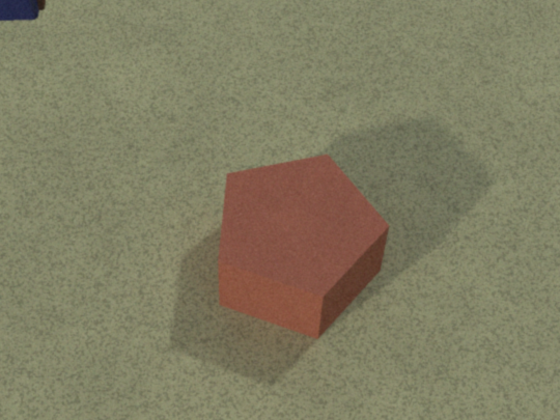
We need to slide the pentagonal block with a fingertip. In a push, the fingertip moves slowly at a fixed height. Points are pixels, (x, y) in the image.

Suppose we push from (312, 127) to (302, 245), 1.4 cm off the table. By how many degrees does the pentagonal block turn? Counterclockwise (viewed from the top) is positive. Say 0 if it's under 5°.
-15
